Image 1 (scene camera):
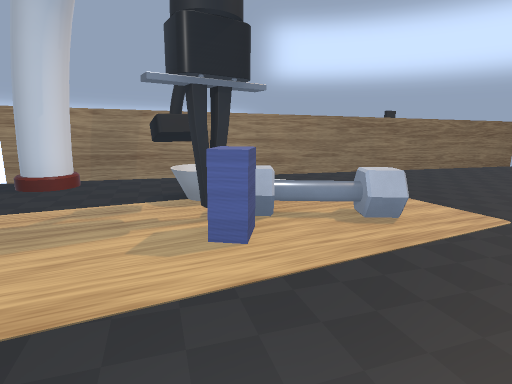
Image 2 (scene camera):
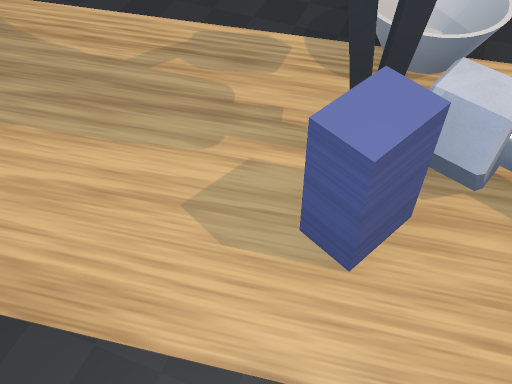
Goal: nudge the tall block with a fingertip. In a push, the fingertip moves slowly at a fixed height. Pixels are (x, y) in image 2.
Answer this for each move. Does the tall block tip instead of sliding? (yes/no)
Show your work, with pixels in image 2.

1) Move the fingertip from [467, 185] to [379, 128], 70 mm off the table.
Center of mass: [366, 173]
The push is 70 mm up, and the edge of the base is 17 mm past the center of mass.
Tipping takes table friction over about 0.2, and most tables have more.
Answer: yes
